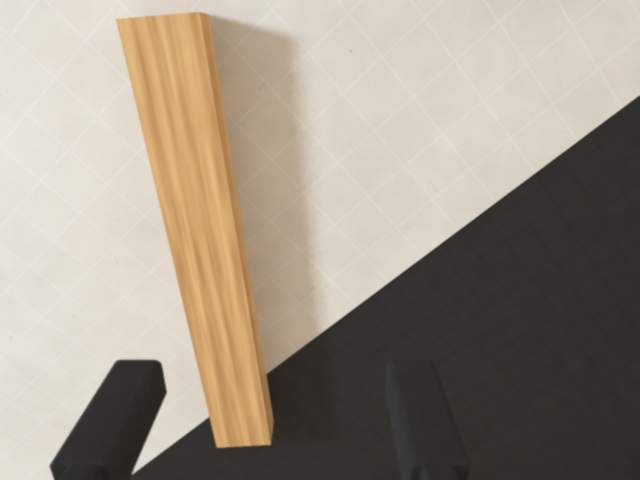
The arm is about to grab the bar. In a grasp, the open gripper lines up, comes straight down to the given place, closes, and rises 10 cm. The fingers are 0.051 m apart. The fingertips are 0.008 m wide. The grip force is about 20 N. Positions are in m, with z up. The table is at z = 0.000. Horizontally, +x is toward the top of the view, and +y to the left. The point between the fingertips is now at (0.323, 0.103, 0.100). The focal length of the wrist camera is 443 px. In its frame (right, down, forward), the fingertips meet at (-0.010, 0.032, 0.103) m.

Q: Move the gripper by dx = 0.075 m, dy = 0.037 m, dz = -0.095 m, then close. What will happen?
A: It's held firmly, and lifts cleanly.

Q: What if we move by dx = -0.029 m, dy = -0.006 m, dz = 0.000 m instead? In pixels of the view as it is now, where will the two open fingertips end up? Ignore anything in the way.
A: (203, 464) and (401, 464)

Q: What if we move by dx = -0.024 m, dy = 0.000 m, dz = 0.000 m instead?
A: (178, 450) and (380, 450)

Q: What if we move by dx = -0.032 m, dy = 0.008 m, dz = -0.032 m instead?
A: (185, 386) and (341, 386)
